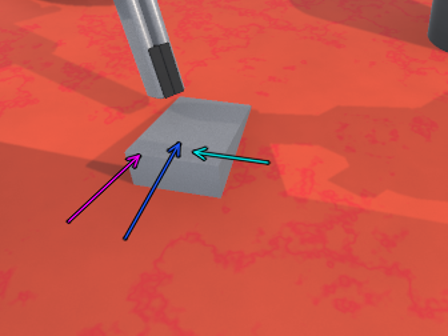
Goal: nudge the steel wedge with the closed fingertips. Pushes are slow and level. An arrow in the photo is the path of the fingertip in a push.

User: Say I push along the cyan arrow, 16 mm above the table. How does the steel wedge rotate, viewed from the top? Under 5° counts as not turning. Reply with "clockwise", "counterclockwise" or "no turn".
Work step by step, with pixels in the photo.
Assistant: The push goes from [268, 162] to [194, 152].
In the photo, it goes mostly left.
The center of mass is at [191, 144]. Projected to the push's height, it's at [190, 133].
The push's line passes below the center of mass.
Pushing left, below the center of mass, turns it clockwise.
Answer: clockwise
